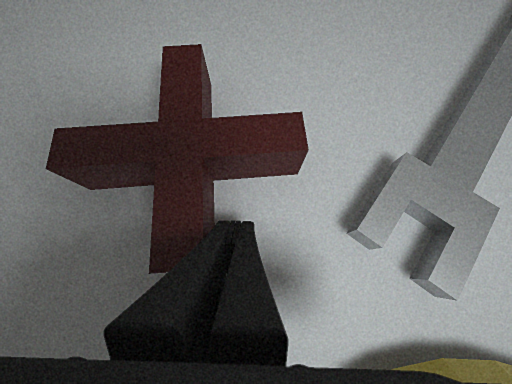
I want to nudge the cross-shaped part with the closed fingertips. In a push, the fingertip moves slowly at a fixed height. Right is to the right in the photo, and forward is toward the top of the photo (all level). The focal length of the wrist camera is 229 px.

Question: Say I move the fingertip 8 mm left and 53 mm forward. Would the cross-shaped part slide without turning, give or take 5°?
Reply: No.

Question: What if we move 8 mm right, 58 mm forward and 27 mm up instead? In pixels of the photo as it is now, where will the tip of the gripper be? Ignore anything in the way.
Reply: (251, 95)

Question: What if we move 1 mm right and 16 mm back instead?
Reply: (238, 268)
